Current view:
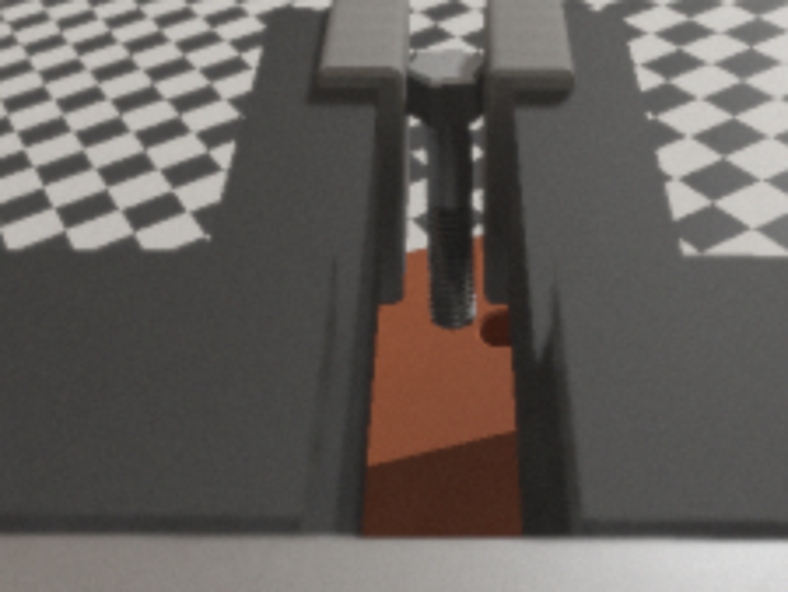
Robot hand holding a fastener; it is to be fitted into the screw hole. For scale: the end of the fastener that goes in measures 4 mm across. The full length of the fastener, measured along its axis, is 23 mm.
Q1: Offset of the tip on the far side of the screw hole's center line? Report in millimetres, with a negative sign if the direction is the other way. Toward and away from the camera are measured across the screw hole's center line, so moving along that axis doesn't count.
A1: -11

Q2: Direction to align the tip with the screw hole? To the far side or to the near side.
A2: Far side

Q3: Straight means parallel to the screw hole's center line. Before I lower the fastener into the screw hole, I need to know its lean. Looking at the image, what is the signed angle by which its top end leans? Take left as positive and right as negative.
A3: -8°

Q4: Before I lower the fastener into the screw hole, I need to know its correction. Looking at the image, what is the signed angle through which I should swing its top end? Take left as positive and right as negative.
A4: 8°

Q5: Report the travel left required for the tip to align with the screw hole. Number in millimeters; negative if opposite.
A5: -5

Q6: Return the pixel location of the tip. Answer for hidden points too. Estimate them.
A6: (452, 317)

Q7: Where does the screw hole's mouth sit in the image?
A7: (507, 326)

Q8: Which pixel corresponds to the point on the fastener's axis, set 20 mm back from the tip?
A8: (447, 99)

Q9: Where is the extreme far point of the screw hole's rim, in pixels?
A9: (503, 309)

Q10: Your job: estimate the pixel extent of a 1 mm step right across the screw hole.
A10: 10.7

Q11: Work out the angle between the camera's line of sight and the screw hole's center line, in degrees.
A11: 55°

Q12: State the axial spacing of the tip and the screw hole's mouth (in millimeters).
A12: 9 mm

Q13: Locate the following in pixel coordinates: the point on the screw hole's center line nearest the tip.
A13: (491, 238)

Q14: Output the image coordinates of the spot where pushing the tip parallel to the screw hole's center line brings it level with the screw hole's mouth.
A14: (470, 411)
